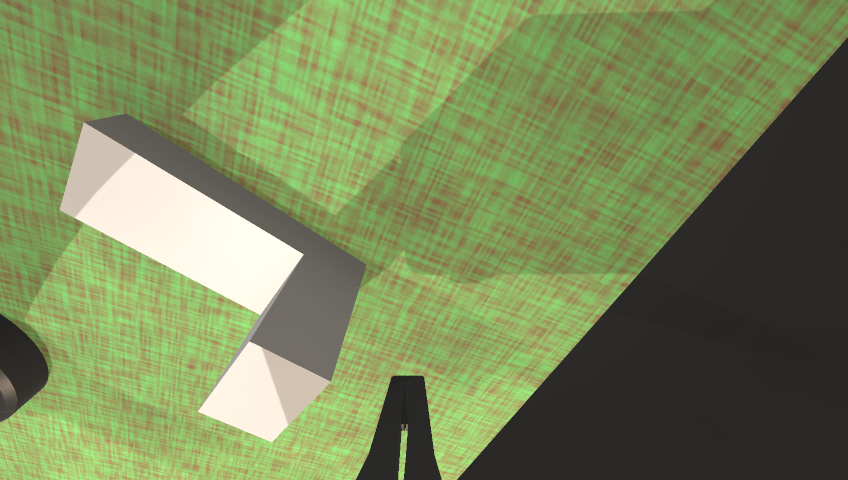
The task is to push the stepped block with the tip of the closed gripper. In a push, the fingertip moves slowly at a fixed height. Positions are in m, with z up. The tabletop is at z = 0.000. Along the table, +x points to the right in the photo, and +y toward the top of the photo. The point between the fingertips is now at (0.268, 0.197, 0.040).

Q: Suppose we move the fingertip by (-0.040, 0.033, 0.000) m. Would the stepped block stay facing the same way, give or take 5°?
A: No

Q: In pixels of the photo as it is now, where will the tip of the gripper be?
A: (289, 311)

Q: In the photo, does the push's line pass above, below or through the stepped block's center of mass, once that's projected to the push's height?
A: Above it

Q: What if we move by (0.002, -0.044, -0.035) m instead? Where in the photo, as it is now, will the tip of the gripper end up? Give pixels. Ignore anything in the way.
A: (417, 378)

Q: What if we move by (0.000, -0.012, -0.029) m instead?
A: (412, 344)
